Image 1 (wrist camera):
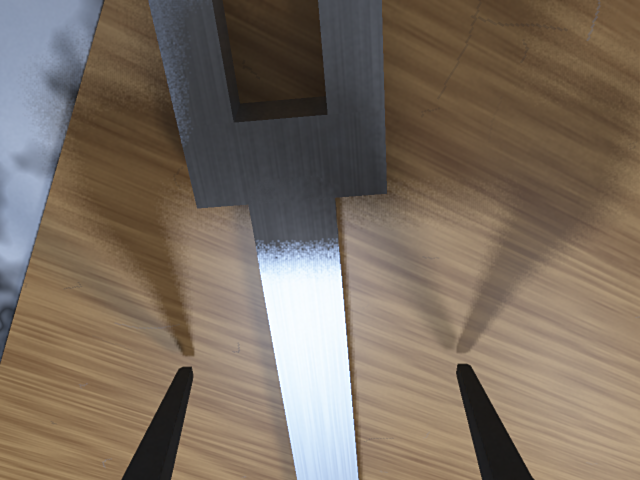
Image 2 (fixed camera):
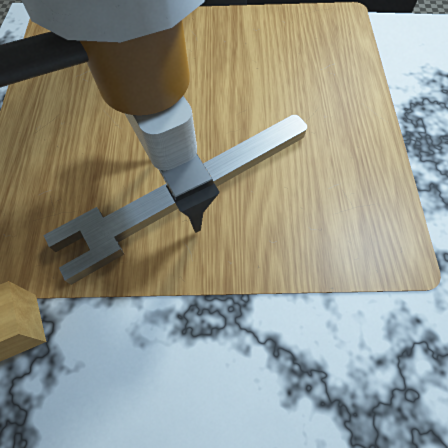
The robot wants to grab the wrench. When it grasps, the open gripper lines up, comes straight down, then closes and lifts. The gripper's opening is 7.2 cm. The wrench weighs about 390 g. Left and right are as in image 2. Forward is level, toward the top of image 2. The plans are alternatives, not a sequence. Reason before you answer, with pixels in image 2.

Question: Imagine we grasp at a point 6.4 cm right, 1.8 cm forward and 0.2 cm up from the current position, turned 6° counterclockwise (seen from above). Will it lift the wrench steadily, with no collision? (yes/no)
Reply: Open fingertips: (231, 140) and (285, 202)
Their height above the table: 0.6 cm
Way in: clear.
The fingers overlap it by 0.5 cm from their tips.
Width at the pads: 1.8 cm
Once gripped, the pads press on it about 10° from head-on.
Weight: about 390 g
Center of mass: (178, 192), 6.2 cm horizontally from the middle of where it's gripped
That's more twist than the pads can resist.
Answer: no

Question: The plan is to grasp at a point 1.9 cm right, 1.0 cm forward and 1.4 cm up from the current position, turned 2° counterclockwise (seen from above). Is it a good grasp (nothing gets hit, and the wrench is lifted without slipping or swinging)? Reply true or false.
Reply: Open fingertips: (177, 138) and (223, 207)
Their height above the table: 1.8 cm
Way in: clear.
Between the pads: nothing. They close 0.7 cm short of it.
Answer: false

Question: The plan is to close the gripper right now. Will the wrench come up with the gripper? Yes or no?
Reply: Open fingertips: (156, 158) and (196, 228)
Their height above the table: 0.4 cm
Way in: clear.
The fingers overlap it by 0.6 cm from their tips.
Width at the pads: 1.8 cm
Once gripped, the pads press on it head-on.
Weight: about 390 g
Center of mass: (178, 192), 0.1 cm horizontally from the middle of where it's gripped
The pads can hold that.
Answer: Yes

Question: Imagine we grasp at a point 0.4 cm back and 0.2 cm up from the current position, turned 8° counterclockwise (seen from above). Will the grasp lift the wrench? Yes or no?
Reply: Open fingertips: (149, 164) and (201, 229)
Their height above the table: 0.7 cm
Way in: clear.
The fingers overlap it by 0.4 cm from their tips.
Width at the pads: 1.8 cm
Once gripped, the pads press on it head-on.
Weight: about 390 g
Center of mass: (178, 192), 0.4 cm horizontally from the middle of where it's gripped
The pads can hold that.
Answer: Yes

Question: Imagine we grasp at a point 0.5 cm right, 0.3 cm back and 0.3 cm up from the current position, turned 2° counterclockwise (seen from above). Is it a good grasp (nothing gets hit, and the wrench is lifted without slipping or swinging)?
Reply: Open fingertips: (160, 159) and (204, 229)
Their height above the table: 0.8 cm
Way in: clear.
The fingers overlap it by 0.3 cm from their tips.
Width at the pads: 1.8 cm
Once gripped, the pads press on it head-on.
Weight: about 390 g
Center of mass: (178, 192), 0.2 cm horizontally from the middle of where it's gripped
The pads can hold that.
Answer: Yes.
